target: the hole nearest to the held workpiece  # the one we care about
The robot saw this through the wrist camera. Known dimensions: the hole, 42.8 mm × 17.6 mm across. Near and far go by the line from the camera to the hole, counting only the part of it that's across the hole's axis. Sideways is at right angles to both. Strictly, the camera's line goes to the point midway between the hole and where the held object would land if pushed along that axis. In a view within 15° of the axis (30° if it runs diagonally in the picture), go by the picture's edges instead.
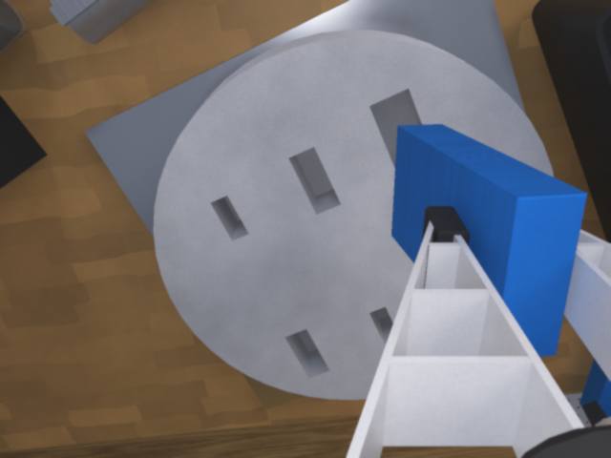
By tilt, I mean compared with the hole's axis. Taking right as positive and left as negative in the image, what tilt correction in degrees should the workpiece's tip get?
10°
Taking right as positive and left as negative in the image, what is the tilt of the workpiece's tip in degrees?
-10°
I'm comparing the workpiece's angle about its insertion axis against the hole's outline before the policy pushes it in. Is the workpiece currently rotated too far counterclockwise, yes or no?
No.
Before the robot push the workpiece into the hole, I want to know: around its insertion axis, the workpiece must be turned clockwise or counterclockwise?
Counterclockwise
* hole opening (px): (406,142)
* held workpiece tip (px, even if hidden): (415,181)
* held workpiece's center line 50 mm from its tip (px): (476,231)
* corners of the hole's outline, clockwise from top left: (369,106), (408,88), (441,176), (404,192)
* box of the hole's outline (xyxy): [369, 88, 441, 192]
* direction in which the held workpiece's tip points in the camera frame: [-0.16, -0.36, 0.92]
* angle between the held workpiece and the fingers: 10°
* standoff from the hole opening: 42 mm
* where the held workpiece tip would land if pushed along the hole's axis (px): (397,147)
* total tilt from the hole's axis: 10°
